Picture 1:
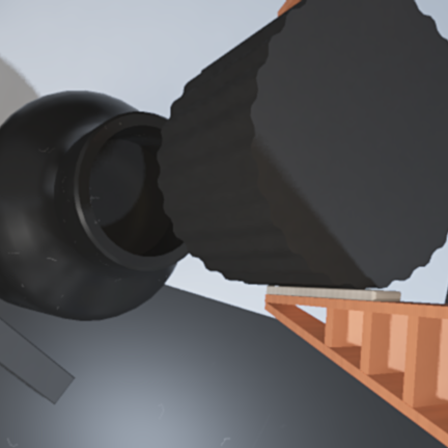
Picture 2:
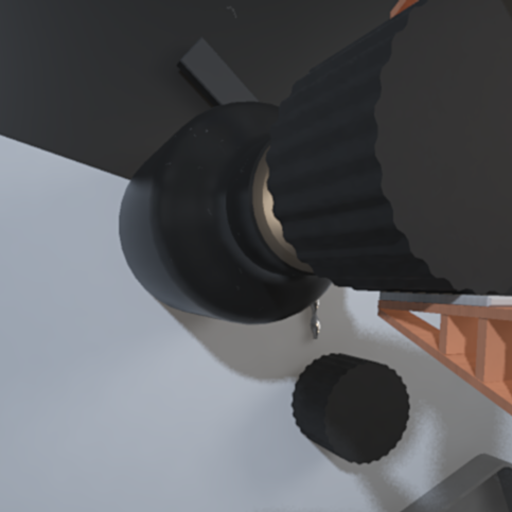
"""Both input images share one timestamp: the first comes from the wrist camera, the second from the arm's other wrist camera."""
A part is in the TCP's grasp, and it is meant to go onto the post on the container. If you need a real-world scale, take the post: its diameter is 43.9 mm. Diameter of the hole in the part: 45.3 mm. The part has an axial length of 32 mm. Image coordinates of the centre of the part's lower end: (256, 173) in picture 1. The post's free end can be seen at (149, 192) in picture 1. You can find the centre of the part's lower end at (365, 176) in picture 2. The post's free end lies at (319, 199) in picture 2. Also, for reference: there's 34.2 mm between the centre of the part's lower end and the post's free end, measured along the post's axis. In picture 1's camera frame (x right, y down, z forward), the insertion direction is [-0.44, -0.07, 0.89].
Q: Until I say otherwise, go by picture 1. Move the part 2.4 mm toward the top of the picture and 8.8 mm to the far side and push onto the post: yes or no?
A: No. That move goes the wrong way. Swing the part's back end 4 degrees to the far side, pivoting on its leading end. Shift the part 2.4 mm toward the top of the picture and 8.8 mm to the near side. Then guide it straight on.
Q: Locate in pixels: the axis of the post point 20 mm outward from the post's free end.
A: (188, 180)
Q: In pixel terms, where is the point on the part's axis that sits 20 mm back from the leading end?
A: (322, 155)
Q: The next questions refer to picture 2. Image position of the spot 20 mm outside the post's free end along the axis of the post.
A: (360, 188)
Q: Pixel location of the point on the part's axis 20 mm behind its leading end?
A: (436, 158)
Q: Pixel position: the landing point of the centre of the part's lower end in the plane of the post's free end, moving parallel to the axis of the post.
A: (291, 198)
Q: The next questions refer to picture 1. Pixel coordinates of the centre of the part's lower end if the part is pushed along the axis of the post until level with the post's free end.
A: (177, 193)
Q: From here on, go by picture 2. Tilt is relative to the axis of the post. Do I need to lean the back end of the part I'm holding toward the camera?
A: Yes.
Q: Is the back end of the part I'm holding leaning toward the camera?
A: No.
